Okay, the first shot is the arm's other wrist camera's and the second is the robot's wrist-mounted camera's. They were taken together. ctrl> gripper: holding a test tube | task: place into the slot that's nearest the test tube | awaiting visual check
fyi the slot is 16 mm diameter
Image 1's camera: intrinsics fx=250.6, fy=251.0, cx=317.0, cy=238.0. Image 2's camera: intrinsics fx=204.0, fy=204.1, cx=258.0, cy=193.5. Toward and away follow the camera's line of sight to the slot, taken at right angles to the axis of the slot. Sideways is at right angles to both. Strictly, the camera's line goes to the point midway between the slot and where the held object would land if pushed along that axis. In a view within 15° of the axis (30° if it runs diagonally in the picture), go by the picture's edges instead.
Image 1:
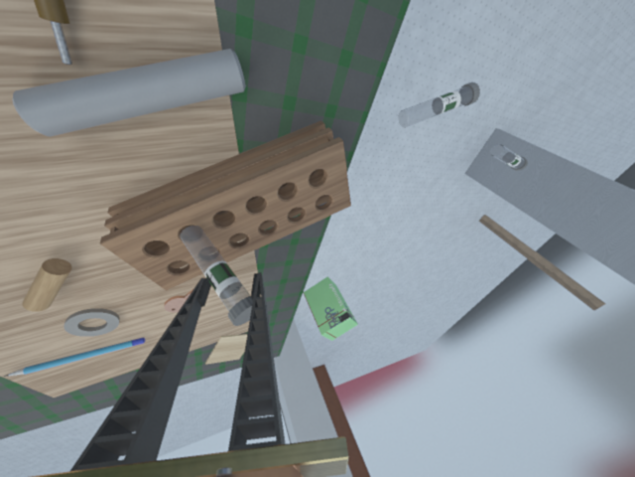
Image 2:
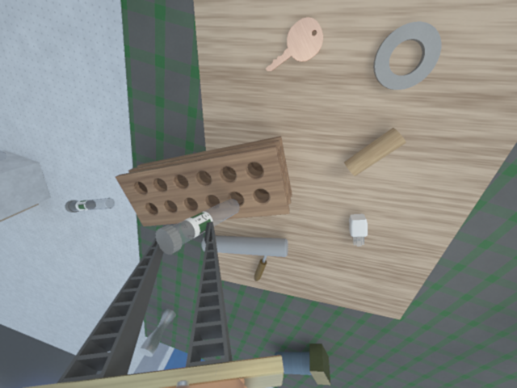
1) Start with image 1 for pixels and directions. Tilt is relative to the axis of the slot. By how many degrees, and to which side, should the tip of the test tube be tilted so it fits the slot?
20° to the right

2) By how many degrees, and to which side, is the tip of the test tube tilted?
20° to the left

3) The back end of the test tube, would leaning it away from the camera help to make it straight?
No

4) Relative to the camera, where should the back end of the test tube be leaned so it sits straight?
Toward the camera

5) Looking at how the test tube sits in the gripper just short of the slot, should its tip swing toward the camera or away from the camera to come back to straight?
Its tip should swing 5° away from the camera.

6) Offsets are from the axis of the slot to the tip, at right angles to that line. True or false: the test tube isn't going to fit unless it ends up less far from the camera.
False

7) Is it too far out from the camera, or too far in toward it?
Too far in toward the camera, 5 mm.
